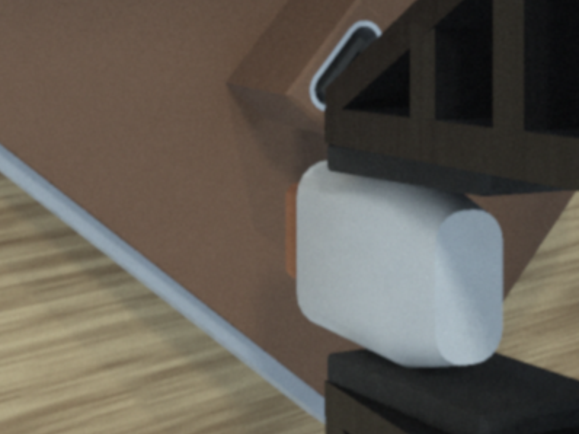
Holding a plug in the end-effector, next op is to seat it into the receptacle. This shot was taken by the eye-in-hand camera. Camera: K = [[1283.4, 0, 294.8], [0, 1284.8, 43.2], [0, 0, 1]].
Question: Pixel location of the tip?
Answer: (297, 229)
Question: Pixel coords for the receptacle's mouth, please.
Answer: (346, 65)
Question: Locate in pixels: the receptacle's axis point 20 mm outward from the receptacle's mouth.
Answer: (461, 82)
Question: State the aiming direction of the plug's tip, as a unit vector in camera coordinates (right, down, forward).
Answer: [-0.40, 0.00, 0.92]
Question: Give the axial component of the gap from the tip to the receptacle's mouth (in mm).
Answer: 10.2 mm
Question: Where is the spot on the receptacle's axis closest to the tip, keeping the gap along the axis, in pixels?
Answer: (400, 73)
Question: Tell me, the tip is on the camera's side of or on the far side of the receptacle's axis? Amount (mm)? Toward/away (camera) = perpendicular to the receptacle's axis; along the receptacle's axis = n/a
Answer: camera's side, 6.1 mm
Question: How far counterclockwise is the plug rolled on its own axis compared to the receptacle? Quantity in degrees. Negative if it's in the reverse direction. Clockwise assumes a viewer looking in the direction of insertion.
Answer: 39.2
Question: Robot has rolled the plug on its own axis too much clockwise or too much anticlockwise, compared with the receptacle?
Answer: anticlockwise
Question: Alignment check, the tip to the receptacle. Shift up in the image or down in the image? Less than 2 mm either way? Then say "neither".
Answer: up
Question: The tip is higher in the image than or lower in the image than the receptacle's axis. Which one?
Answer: lower
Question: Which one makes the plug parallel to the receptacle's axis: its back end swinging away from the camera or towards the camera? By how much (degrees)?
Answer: away, 3.4 degrees
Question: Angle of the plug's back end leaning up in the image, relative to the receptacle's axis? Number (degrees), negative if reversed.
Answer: 2.2
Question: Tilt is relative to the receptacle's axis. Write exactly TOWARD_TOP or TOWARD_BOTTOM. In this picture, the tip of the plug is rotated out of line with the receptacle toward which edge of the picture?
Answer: TOWARD_BOTTOM
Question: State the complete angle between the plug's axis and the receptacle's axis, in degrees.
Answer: 4.1 degrees
